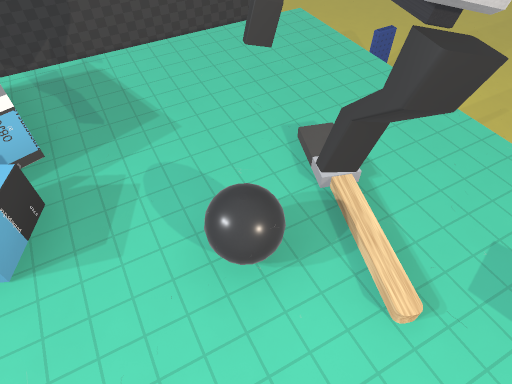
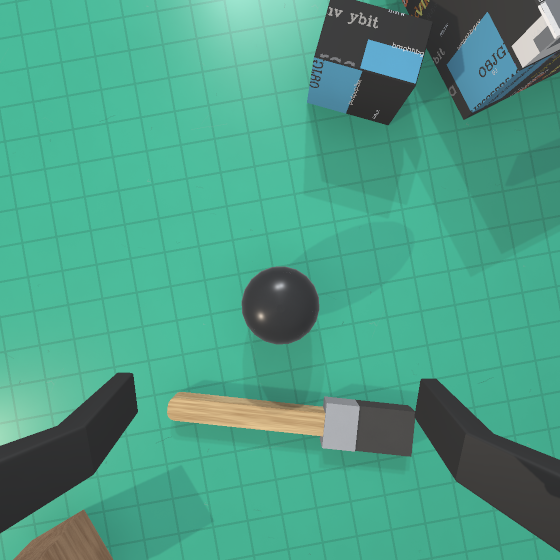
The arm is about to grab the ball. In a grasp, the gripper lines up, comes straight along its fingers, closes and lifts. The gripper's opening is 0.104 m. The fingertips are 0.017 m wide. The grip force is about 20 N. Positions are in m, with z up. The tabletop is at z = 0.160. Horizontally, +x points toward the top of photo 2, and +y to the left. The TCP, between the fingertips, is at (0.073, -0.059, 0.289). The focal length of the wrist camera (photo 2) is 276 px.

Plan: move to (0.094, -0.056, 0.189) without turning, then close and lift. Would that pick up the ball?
Yes.

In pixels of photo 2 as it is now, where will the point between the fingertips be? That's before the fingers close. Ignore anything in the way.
(273, 312)

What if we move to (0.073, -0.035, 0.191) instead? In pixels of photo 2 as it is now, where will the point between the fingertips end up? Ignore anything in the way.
(244, 341)

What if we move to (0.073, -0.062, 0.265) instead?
(283, 374)

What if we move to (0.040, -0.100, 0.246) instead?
(355, 427)

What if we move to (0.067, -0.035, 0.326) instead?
(173, 488)
